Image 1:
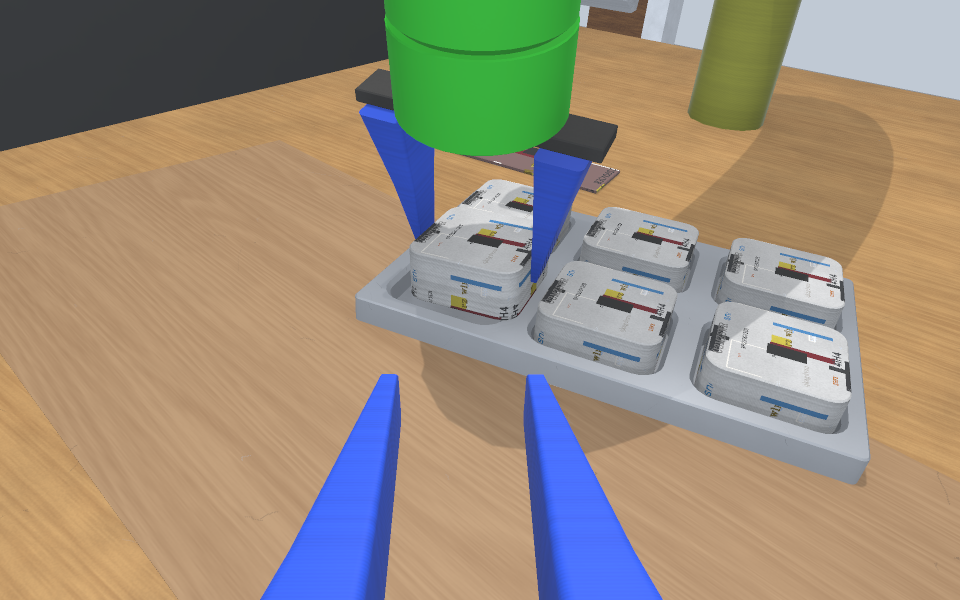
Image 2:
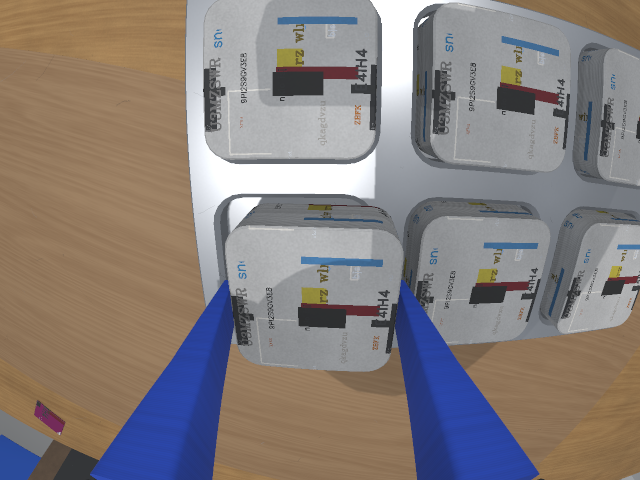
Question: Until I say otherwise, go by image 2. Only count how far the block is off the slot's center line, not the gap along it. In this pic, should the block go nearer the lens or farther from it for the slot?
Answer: Farther
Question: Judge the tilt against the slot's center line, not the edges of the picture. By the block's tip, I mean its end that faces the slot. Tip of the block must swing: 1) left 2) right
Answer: 1
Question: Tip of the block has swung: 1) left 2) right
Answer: 2
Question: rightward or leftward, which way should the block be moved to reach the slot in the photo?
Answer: leftward
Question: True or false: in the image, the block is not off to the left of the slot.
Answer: True
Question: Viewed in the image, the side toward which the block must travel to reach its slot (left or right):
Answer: Left
